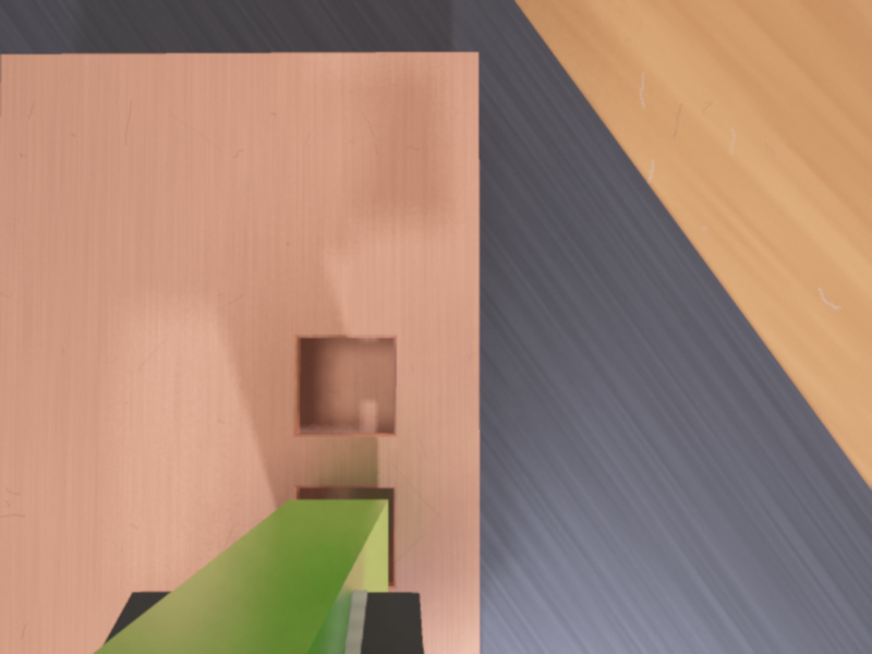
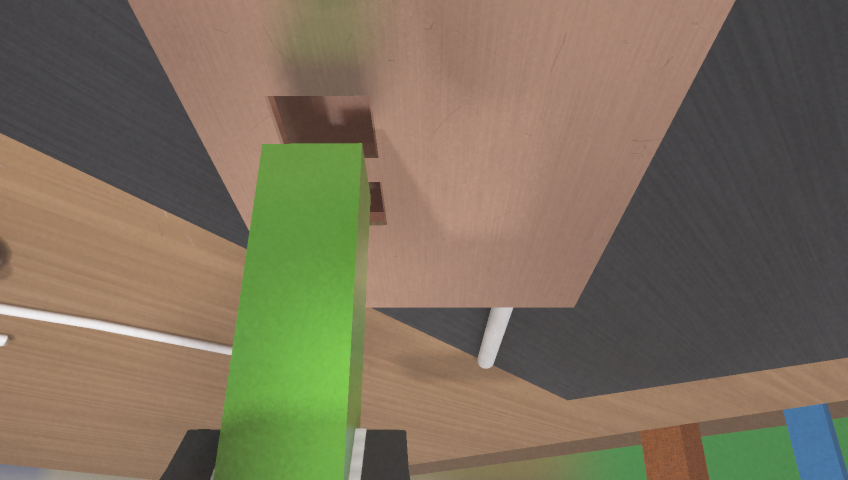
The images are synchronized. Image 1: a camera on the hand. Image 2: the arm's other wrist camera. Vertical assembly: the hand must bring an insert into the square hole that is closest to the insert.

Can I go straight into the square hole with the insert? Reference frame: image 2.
Yes. It's lined up and straight, so push it straight in.
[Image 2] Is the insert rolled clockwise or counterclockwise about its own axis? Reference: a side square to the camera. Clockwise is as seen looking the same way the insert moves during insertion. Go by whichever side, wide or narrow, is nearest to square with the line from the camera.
Counterclockwise
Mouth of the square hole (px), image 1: (344, 537)
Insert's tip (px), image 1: (338, 549)
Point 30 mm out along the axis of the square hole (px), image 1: (319, 577)
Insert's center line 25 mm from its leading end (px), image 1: (314, 586)
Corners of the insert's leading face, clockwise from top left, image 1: (289, 499), (388, 499), (388, 599), (288, 599)
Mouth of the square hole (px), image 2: (325, 129)
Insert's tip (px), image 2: (319, 171)
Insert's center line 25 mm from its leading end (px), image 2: (308, 295)
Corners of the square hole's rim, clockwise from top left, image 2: (267, 97), (368, 97), (376, 156), (287, 157)
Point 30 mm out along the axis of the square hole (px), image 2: (311, 268)
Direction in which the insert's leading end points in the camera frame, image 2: [0.00, -0.88, 0.47]
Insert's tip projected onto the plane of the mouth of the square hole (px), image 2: (324, 128)
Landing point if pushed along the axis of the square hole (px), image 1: (345, 538)
